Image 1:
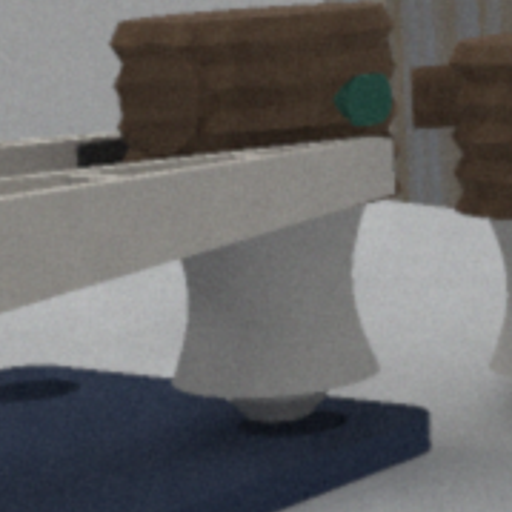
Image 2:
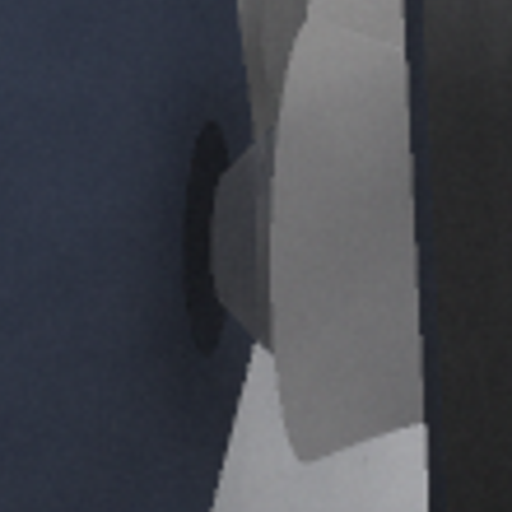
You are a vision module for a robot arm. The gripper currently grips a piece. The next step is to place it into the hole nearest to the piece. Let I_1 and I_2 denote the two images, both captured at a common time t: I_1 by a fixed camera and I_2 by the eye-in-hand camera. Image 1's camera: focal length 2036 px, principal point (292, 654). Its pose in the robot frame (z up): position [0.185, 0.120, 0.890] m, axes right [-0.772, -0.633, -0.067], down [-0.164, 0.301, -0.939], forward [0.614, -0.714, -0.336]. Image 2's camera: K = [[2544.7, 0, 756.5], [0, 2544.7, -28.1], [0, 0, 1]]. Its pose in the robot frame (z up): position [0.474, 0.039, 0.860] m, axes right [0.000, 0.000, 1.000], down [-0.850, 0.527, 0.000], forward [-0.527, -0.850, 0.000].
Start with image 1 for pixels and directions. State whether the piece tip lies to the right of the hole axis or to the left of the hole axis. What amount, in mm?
Left, 2 mm
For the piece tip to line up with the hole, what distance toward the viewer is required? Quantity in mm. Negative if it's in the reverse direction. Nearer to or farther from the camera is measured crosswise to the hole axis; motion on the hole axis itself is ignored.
0
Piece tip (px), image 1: (278, 414)
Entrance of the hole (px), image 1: (292, 422)
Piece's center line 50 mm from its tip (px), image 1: (252, 49)
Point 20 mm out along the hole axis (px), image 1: (283, 282)
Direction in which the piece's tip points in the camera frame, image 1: [0.07, 0.94, 0.34]
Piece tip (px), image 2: (225, 238)
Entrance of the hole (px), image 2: (209, 238)
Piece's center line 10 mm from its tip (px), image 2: (376, 238)
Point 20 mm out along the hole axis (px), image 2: (507, 238)
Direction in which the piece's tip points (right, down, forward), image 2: [-1.00, 0.00, 0.00]
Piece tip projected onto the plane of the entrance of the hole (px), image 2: (203, 238)
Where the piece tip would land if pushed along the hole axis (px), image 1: (279, 424)
